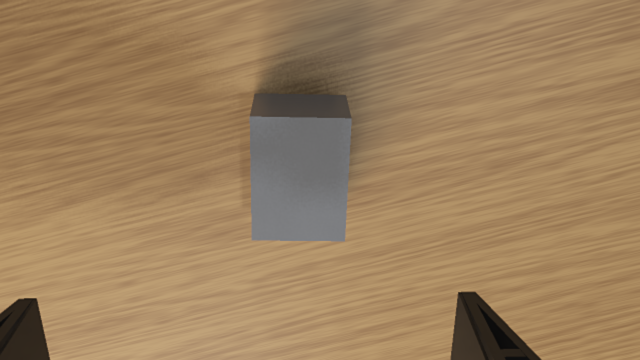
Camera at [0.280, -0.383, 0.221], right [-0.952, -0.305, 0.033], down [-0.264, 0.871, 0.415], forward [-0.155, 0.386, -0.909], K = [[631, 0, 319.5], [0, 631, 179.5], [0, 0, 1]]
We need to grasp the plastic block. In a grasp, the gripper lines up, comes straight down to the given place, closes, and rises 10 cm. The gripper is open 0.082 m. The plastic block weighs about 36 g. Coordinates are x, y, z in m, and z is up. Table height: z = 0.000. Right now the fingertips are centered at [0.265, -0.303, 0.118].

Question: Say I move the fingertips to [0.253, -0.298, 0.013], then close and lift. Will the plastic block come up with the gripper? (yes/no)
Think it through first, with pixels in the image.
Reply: Open fingertips: [184, 167] and [413, 165]
Their height above the table: 0.013 m
Way in: clear.
The fingers overlap it by 0.013 m from their tips.
Width at the pads: 0.033 m
Once gripped, the pads press on it head-on.
Weight: about 36 g
Center of mass: [299, 166], 0.000 m horizontally from the middle of where it's gripped
The pads can hold that.
Answer: yes

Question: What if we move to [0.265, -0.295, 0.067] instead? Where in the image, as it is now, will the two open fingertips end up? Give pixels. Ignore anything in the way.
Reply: [107, 241] and [401, 237]
